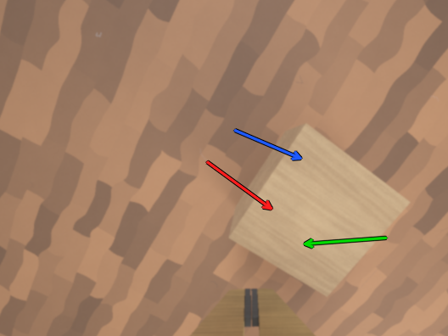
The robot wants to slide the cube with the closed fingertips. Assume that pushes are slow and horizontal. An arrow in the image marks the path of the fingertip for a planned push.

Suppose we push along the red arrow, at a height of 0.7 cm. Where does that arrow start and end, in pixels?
From [207, 162] to [270, 208]

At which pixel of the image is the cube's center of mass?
[303, 205]

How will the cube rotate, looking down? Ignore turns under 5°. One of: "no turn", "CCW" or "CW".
CCW
